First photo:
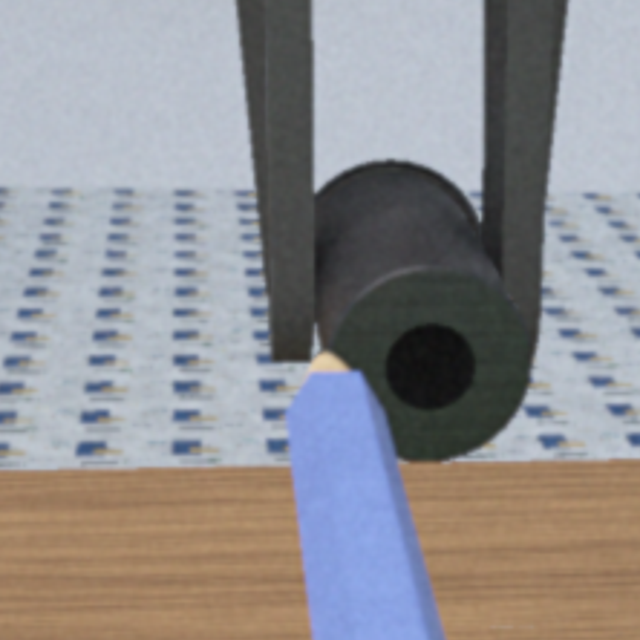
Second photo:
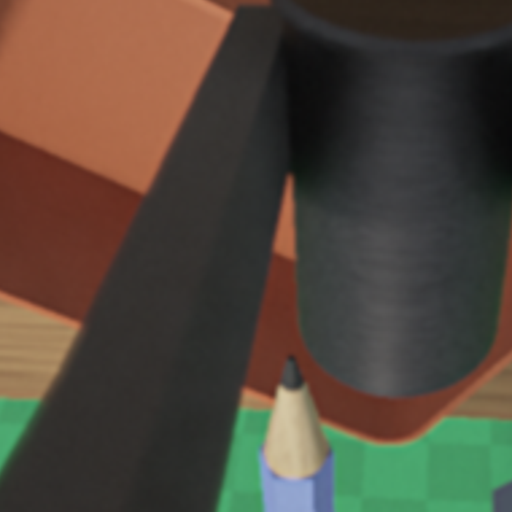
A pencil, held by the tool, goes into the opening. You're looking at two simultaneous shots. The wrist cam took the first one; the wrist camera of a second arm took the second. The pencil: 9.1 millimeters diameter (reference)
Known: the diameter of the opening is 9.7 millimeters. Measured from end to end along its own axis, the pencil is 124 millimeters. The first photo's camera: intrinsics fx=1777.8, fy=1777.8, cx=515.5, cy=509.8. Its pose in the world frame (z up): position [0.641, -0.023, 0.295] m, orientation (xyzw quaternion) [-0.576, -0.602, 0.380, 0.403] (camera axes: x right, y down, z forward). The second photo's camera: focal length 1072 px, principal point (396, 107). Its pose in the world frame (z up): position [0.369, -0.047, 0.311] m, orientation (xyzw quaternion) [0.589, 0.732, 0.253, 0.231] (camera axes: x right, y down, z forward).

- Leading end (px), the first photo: (322, 352)
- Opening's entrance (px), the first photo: (430, 367)
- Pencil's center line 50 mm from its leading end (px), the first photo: (362, 554)
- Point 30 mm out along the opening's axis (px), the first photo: (468, 472)
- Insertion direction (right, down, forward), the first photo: [-0.16, -0.39, 0.91]
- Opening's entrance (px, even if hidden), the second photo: (398, 314)
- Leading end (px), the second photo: (291, 358)
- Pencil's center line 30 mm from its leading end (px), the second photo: (299, 501)
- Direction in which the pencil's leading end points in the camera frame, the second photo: [0.03, -0.76, -0.64]
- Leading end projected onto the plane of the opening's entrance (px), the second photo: (289, 332)
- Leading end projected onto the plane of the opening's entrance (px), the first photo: (320, 338)
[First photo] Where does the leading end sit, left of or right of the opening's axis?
Left
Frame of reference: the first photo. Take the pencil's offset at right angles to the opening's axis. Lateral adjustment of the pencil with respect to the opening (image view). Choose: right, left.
Right
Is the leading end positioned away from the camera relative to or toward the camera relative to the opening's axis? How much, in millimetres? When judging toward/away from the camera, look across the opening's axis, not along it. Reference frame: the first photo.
Toward, 6.3 mm
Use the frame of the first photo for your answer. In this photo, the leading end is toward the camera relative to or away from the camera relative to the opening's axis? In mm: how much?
Toward, 6.3 mm
